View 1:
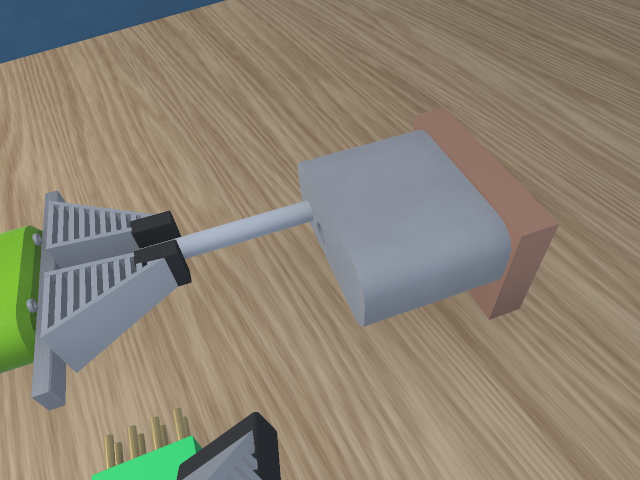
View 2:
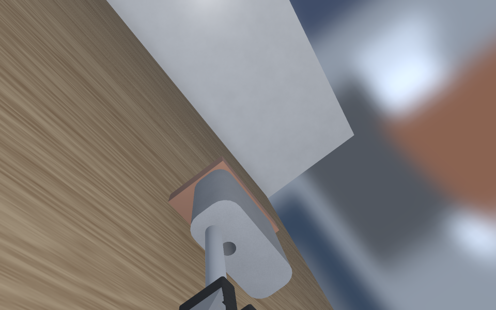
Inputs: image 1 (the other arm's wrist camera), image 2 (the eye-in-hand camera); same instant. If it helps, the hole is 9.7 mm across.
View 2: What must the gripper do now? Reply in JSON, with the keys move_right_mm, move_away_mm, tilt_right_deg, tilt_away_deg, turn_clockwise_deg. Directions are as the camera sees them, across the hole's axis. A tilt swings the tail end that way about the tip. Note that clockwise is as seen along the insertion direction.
{"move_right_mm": 7.8, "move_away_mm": 12.4, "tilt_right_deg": 0, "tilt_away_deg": 0, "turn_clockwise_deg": 0}
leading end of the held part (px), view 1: (309, 210)
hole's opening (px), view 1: (321, 233)
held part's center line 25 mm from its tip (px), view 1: (255, 226)
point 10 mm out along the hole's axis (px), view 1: (298, 240)
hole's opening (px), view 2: (228, 248)
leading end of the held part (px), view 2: (213, 232)
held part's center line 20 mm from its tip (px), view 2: (214, 253)
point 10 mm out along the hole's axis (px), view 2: (229, 259)
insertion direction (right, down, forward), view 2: [-0.14, -0.29, 0.95]
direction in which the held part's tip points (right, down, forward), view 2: [-0.15, -0.29, 0.95]
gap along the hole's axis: 0.2 mm
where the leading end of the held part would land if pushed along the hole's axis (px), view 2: (213, 232)
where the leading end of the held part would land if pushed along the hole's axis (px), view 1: (310, 210)
